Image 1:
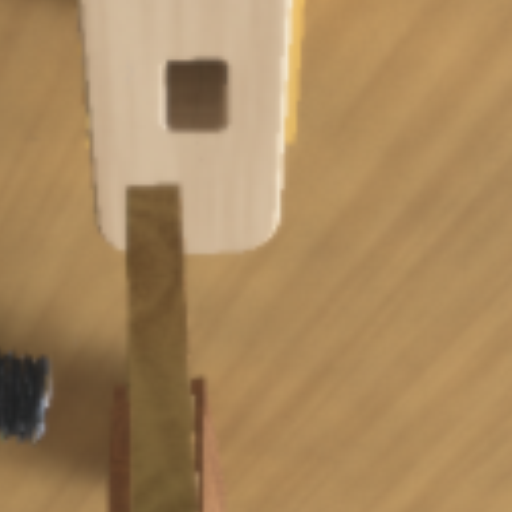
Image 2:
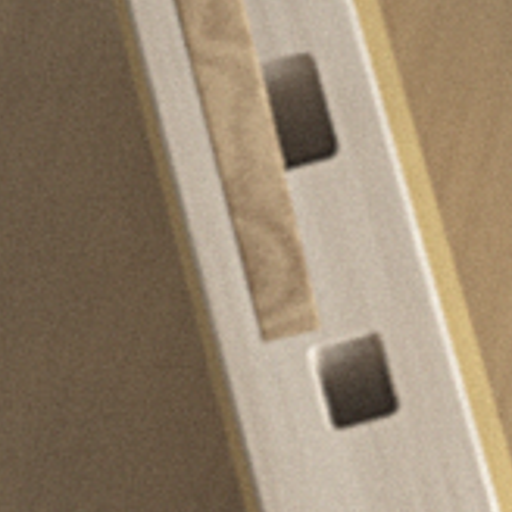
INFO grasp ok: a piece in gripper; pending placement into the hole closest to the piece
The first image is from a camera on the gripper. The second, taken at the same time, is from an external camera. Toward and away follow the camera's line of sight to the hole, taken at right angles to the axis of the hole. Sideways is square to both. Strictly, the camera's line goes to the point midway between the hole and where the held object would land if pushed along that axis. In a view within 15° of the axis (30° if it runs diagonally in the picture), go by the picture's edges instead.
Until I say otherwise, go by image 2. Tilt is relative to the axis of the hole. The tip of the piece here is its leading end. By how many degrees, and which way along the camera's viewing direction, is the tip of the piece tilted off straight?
6° toward the camera
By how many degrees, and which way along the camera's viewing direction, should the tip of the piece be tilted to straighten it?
6° away from the camera
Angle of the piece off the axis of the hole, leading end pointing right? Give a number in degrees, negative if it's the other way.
-4
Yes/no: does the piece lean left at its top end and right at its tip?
no
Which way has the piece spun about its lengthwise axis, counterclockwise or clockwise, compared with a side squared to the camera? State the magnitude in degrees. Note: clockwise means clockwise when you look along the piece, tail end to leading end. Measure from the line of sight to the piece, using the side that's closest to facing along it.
1° counterclockwise
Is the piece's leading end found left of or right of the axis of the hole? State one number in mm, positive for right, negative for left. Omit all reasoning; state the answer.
-5
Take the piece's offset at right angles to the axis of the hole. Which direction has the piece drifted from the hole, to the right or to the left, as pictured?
It has drifted to the left.
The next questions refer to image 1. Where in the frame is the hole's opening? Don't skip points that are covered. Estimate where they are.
[195, 96]
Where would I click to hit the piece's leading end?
[154, 217]
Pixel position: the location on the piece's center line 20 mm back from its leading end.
[158, 326]
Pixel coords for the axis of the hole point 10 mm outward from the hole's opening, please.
[193, 150]
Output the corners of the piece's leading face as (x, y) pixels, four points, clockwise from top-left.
[125, 186], [181, 182], [182, 248], [128, 250]
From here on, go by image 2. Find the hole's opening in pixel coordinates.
[354, 380]
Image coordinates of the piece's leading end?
[283, 302]
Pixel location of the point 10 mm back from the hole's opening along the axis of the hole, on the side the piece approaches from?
[340, 340]
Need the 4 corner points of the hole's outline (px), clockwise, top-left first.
[309, 349], [377, 330], [399, 411], [331, 430]
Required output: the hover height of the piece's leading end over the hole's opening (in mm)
22
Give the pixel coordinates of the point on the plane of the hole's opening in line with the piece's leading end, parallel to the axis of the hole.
[315, 390]
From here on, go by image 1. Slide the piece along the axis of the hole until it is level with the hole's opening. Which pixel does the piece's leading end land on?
[159, 97]
